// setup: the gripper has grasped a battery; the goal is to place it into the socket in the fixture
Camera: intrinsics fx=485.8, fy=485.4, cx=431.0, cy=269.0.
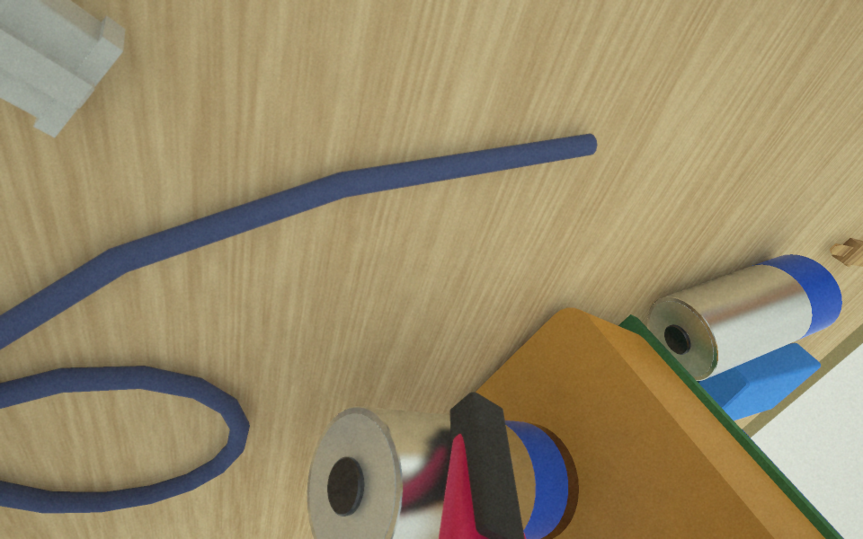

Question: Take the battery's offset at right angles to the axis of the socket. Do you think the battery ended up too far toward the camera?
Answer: Yes
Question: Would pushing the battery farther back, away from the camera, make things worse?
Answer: No
